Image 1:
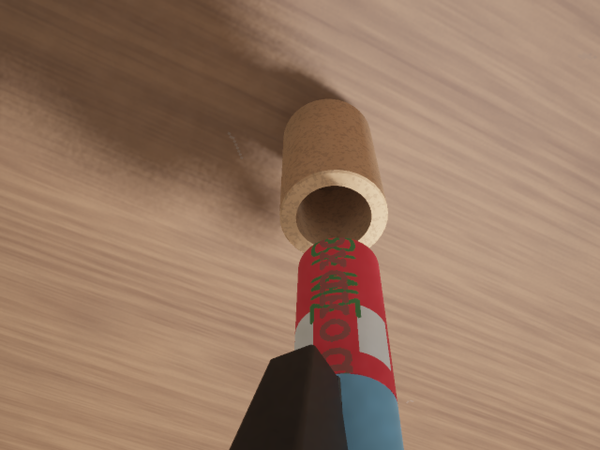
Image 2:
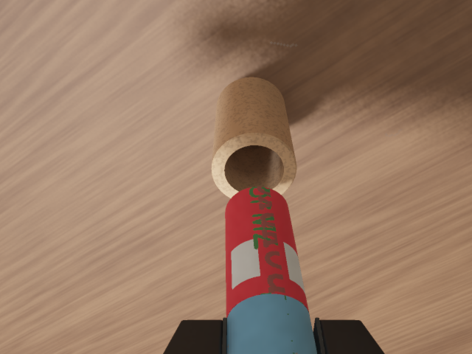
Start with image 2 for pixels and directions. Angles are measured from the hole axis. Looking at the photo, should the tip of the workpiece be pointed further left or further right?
It should be pointed further right.

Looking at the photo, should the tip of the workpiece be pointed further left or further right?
It should be pointed further right.
